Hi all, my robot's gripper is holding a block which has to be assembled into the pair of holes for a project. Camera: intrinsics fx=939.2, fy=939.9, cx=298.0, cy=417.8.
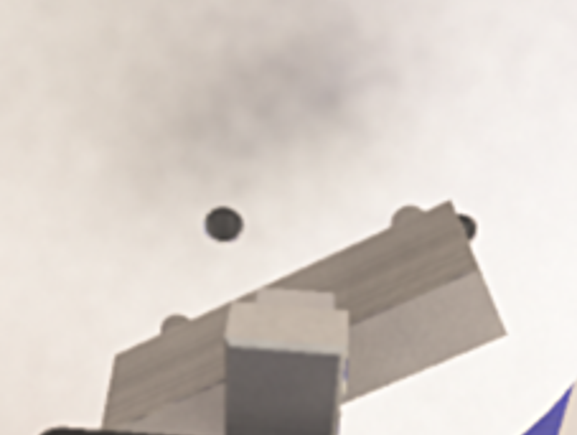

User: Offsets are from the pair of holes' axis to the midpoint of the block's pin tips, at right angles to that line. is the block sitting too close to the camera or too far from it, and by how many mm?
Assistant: too close to the camera, 2.2 mm
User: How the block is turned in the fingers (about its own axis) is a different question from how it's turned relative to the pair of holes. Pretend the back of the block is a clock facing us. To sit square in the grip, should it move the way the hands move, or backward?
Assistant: It should move the way the hands move, 29.3°.
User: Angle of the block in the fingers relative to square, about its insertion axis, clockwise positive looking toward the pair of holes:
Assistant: -29.3°
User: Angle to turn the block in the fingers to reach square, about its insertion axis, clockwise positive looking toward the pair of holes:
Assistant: +29.3°
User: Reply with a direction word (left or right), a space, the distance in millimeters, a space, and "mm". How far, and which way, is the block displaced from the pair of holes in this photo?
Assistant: left 10.6 mm
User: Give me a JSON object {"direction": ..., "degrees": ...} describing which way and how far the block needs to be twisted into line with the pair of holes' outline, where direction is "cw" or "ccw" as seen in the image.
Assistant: {"direction": "cw", "degrees": 29.4}
